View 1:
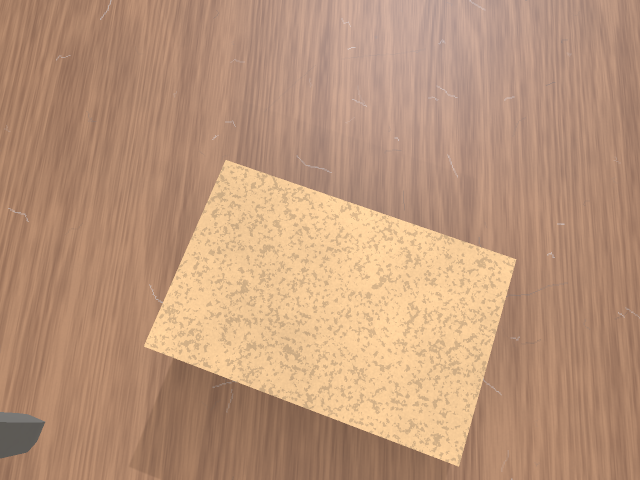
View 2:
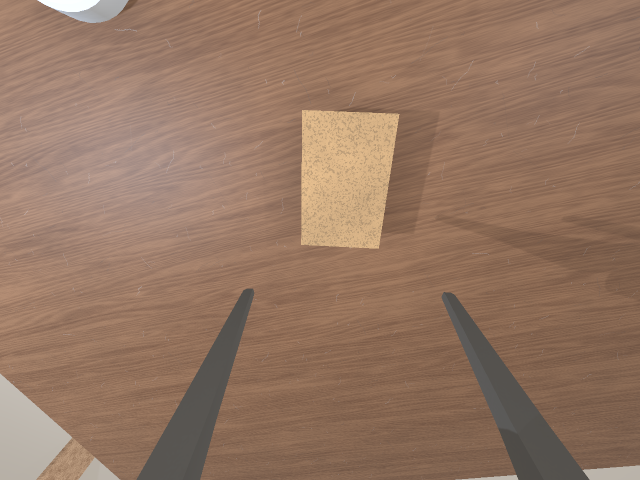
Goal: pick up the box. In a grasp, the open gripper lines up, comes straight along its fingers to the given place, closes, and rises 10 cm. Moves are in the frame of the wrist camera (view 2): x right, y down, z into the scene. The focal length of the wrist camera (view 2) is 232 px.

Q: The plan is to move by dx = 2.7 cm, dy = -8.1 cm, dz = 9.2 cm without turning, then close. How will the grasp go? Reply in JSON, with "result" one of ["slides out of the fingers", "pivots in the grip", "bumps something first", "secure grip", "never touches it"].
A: {"result": "bumps something first"}

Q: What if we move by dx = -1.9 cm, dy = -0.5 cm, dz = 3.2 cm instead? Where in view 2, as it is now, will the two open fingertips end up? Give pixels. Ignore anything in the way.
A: (238, 271) and (386, 274)

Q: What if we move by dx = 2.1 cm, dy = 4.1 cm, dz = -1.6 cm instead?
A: (290, 391) and (511, 398)
